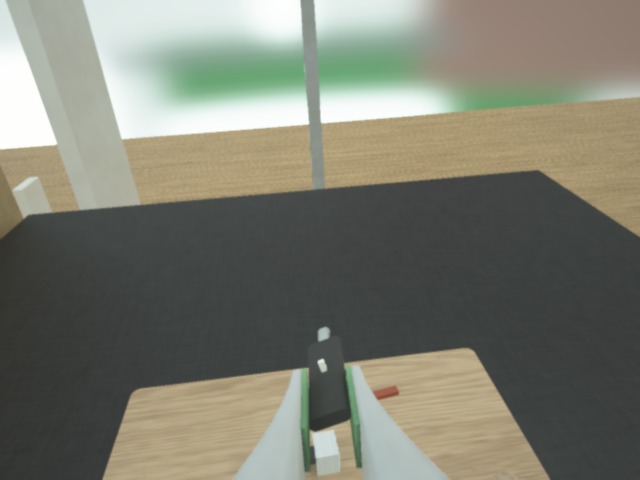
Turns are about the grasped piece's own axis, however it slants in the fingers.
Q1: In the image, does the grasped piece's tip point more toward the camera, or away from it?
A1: Away
